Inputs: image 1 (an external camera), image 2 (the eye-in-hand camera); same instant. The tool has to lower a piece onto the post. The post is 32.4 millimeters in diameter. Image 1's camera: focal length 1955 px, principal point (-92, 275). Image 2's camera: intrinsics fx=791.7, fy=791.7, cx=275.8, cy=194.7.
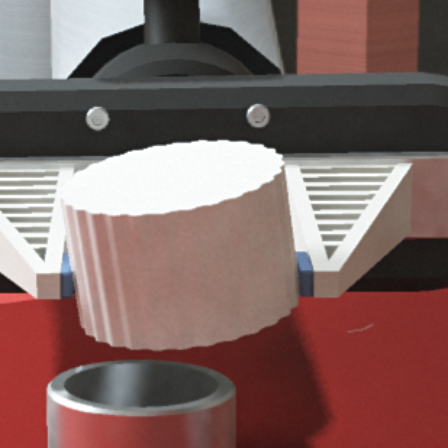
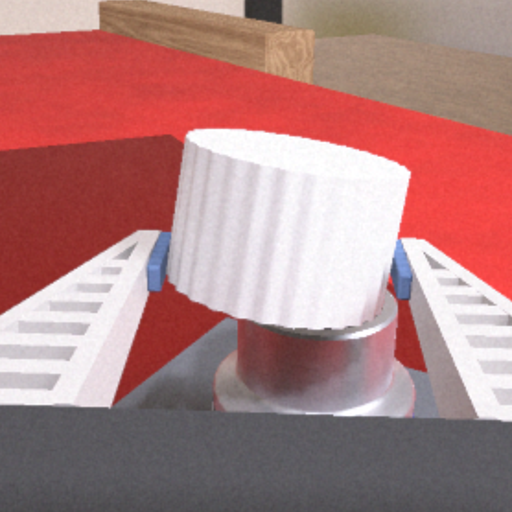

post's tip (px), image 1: (140, 384)
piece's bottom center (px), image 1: (189, 306)
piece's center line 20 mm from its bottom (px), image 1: (174, 201)
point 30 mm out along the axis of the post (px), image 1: (139, 214)
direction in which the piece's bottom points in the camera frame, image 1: [0.18, 0.93, 0.32]
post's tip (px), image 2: (317, 298)
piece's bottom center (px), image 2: (274, 285)
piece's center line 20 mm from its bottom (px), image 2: (293, 178)
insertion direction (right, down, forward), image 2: [-0.03, 0.95, 0.32]
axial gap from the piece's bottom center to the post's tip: 9.9 mm
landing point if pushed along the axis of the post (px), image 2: (273, 334)
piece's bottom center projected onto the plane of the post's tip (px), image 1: (189, 359)
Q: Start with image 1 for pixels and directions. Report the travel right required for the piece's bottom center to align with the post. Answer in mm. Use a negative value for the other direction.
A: -8.5
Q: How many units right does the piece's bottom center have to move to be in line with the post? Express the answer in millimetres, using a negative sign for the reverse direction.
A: -8.5
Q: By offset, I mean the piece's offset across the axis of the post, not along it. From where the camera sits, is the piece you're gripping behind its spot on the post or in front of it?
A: Behind
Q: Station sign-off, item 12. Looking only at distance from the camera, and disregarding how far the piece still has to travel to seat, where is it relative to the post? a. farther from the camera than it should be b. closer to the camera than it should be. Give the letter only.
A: a
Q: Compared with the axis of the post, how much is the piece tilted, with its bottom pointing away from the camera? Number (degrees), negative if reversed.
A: 7
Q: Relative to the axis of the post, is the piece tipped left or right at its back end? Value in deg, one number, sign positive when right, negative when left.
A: -8
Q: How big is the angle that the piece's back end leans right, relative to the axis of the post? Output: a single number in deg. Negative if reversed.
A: -8
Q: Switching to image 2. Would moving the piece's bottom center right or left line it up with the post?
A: right
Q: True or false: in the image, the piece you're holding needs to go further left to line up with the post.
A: False
